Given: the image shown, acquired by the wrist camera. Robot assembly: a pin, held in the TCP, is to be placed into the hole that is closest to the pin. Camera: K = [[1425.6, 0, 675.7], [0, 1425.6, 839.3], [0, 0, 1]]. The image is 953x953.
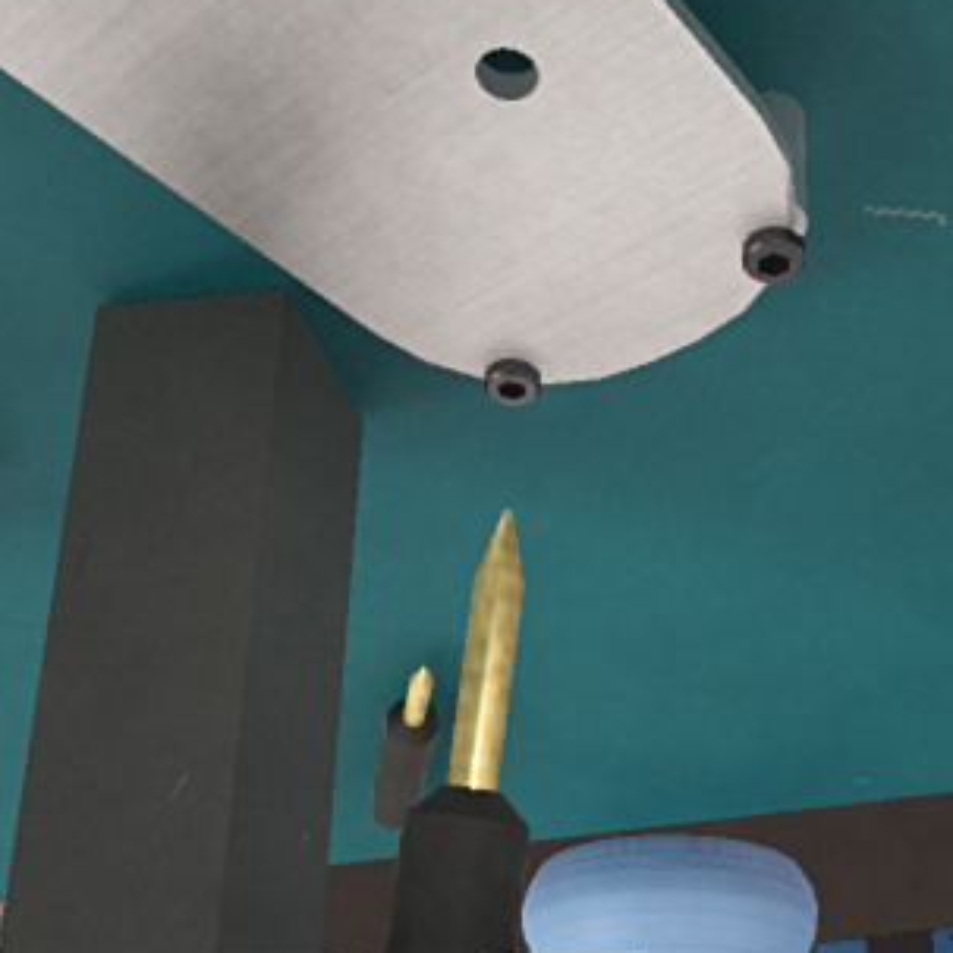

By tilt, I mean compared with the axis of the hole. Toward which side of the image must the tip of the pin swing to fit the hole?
Left
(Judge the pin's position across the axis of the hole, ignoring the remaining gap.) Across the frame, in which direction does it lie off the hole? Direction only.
right
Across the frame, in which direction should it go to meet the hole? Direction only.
left
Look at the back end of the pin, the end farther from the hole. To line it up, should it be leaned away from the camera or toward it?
Toward it
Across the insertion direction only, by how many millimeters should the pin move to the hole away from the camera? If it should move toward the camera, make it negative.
-6.2 mm
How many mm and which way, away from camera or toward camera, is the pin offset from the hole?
6.2 mm away from the camera.
